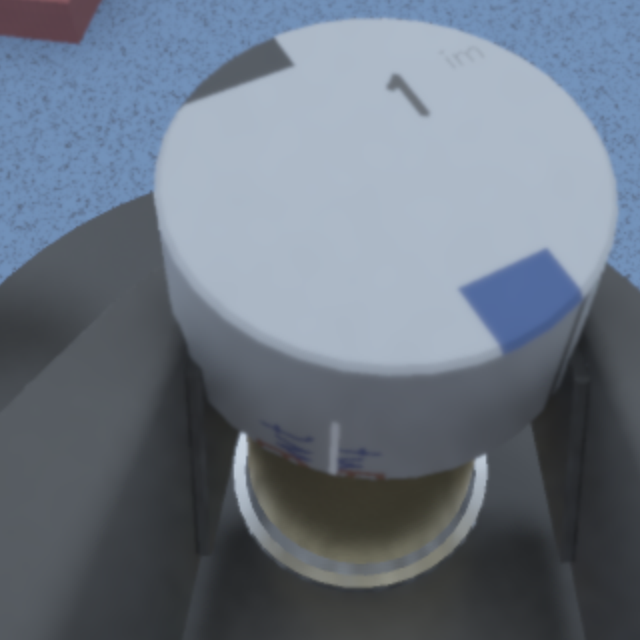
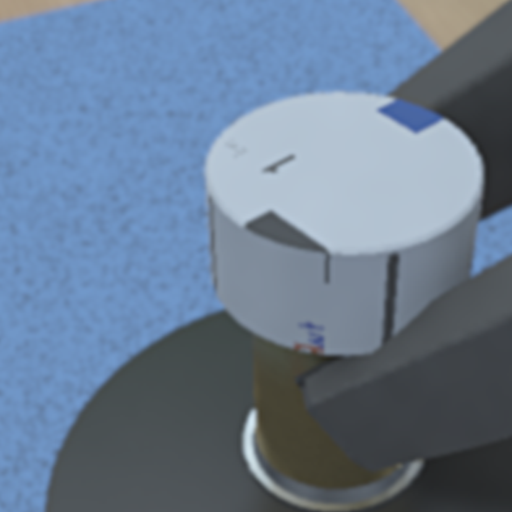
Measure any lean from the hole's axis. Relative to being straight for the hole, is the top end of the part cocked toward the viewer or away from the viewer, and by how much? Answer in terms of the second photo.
Away from the viewer, 3°
